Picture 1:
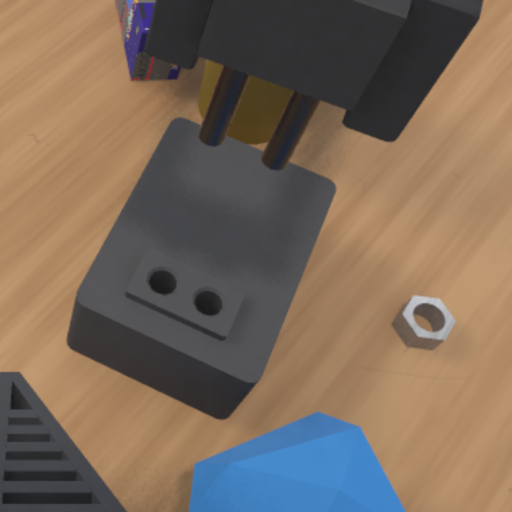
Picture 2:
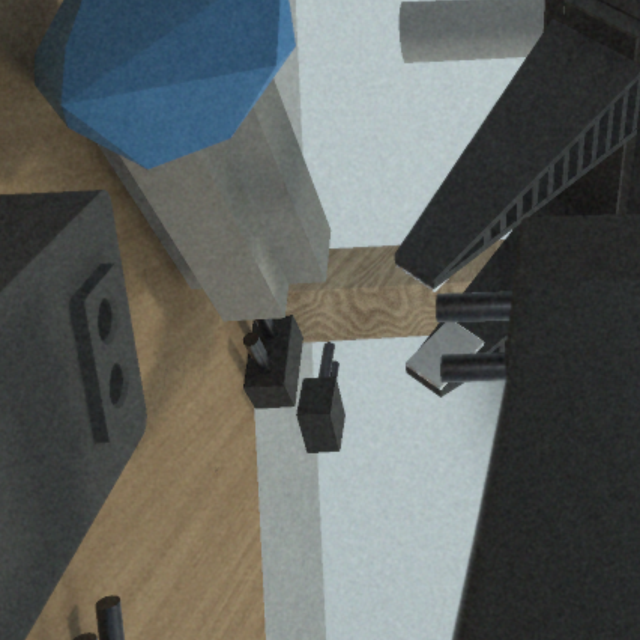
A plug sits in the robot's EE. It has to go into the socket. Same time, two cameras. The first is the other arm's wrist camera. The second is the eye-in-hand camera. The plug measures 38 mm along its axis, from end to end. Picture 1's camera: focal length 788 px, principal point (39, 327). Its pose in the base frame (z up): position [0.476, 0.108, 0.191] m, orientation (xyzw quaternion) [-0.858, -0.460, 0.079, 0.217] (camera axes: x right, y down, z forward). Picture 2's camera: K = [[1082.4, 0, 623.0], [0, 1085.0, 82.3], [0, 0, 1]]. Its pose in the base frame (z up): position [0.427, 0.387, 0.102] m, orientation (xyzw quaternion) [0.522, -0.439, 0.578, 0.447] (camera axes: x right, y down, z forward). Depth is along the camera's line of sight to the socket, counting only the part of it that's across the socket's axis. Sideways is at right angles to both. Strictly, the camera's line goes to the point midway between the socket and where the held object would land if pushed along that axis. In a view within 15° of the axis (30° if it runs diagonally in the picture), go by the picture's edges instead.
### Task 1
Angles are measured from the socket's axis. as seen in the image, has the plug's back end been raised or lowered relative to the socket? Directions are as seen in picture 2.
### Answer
it's been lowered.
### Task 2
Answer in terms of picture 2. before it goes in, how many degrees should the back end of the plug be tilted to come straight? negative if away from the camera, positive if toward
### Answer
-2°
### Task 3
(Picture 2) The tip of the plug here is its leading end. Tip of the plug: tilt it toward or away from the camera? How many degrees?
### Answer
Toward, 2°
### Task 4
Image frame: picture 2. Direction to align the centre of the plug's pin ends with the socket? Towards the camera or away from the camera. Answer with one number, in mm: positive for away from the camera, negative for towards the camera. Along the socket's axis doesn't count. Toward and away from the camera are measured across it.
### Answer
-2
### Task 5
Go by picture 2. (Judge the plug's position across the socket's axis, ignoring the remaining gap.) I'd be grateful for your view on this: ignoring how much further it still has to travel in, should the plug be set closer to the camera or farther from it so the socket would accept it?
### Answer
closer
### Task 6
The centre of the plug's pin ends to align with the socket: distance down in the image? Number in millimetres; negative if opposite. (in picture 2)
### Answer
-1
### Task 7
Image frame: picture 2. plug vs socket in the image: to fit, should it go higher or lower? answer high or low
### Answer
high
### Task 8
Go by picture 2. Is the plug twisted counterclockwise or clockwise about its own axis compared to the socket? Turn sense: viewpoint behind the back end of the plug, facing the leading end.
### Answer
counterclockwise
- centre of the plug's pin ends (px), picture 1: (242, 148)
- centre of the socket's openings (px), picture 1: (186, 291)
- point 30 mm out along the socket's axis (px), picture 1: (219, 220)
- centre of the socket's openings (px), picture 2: (113, 351)
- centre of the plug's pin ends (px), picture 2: (439, 338)
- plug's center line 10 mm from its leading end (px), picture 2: (498, 336)
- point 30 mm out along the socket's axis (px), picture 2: (297, 340)
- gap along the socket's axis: 53 mm
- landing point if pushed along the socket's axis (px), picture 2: (118, 357)
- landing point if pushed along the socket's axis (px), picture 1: (177, 292)
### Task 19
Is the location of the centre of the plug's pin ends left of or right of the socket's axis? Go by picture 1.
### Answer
left
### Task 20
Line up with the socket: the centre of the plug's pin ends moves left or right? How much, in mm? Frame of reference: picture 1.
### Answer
2 mm right
